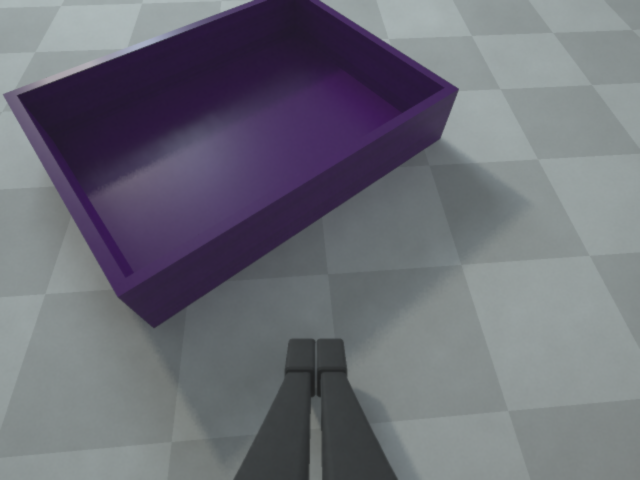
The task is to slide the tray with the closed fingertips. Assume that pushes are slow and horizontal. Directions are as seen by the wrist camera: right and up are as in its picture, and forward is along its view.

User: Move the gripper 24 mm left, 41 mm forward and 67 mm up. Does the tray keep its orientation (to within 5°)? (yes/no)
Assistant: yes
